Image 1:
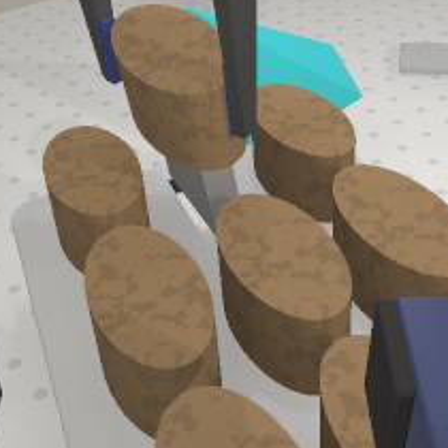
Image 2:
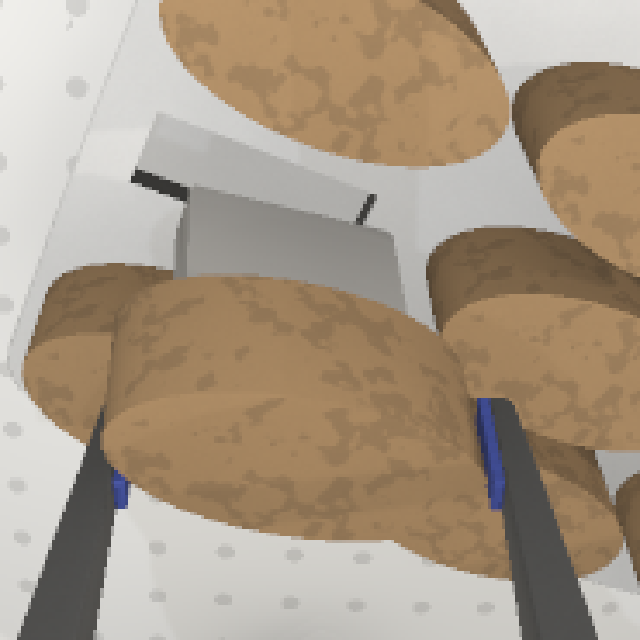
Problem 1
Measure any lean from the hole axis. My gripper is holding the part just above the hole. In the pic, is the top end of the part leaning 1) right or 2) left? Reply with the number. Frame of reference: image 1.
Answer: 2

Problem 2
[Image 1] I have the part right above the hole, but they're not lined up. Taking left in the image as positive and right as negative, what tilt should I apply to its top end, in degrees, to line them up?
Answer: -6°

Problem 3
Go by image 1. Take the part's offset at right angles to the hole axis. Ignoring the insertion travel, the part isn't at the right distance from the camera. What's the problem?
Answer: It's too close to the camera.

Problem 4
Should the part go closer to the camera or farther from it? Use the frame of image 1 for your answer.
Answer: Farther

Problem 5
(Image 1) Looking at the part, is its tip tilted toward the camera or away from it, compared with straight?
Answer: away

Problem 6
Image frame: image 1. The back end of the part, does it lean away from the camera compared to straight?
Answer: No

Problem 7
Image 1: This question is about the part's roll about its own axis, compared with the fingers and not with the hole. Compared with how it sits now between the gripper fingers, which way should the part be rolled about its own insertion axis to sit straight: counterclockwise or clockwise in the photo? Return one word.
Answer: counterclockwise

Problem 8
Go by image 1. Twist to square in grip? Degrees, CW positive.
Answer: -18°

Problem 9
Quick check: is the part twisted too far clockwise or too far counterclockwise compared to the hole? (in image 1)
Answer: counterclockwise

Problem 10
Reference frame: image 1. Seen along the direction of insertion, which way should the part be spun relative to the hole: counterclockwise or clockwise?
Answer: It should be spun clockwise.
